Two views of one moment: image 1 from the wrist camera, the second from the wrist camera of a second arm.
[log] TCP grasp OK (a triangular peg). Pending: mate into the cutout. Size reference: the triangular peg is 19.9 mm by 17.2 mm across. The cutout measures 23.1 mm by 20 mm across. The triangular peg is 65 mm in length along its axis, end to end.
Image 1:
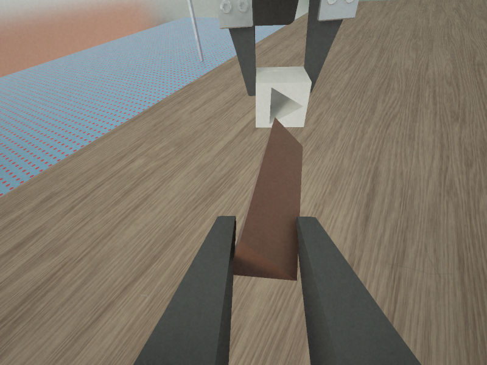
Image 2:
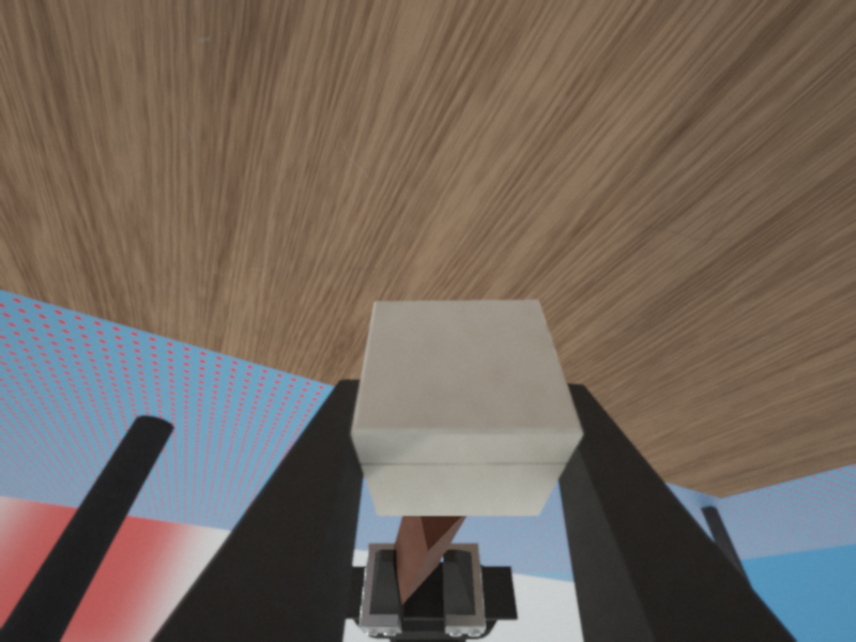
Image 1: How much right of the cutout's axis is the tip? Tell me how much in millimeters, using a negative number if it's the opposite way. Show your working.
Tip at (280, 139), cutout at (281, 106)
Gap along the axis ≈ 36.7 mm
Pushed straight in, it lands at (275, 106)
Its miss has a component of 5.4 px left
Scale that way ≈ 1.69 px/mm
Offset = 5.4 / 1.69 = 3.2 mm
Answer: -3.2
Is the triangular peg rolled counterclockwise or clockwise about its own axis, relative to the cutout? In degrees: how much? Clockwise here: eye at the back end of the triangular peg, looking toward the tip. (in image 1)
14° clockwise
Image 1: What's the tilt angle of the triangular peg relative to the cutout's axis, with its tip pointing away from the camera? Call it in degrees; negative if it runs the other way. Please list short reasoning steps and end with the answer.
Tip at (280, 139)
50 mm back along its center line: (263, 221)
If it were straight, that would be at (291, 227)
The difference has a component of 6.5 px toward the camera
At about 1.93 px/mm, that's 6.5 / 1.93 = 3.4 mm
Its back end leans asin(3.4 / 50) = 4° that way, so its tip points away from the camera
Answer: 4
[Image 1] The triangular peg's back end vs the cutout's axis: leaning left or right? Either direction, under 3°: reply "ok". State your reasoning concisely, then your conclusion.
Tip at (280, 139)
50 mm back along its center line: (263, 221)
If it were straight, that would be at (291, 227)
The difference has a component of 26.3 px left
At about 3.27 px/mm, that's 26.3 / 3.27 = 8.0 mm
Its back end leans asin(8.0 / 50) = 9° that way, so its tip points right
Answer: Left
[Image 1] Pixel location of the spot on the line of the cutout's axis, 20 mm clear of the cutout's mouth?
(284, 122)
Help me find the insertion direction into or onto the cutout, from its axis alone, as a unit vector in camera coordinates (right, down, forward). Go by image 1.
[0.06, -0.69, 0.72]
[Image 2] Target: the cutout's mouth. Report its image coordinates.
(454, 448)
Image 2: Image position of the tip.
(438, 509)
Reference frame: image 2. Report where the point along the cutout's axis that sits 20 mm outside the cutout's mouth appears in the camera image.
(451, 485)
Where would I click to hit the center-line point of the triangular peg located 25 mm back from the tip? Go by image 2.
(425, 538)
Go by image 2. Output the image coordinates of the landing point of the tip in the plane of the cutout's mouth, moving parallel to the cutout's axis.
(439, 448)
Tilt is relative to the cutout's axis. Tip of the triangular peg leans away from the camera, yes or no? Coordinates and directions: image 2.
Yes
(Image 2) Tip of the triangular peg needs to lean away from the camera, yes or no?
No
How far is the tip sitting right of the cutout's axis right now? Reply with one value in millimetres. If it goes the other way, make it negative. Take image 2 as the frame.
-3.3
